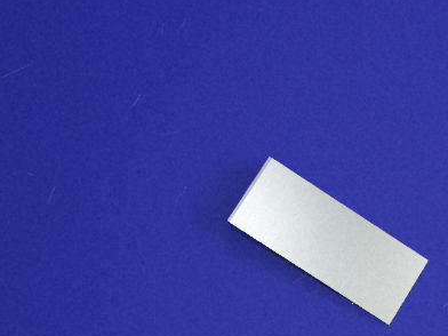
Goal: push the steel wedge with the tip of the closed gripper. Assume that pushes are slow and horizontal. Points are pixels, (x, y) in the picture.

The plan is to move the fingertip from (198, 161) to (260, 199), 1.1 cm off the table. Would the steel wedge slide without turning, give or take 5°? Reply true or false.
true
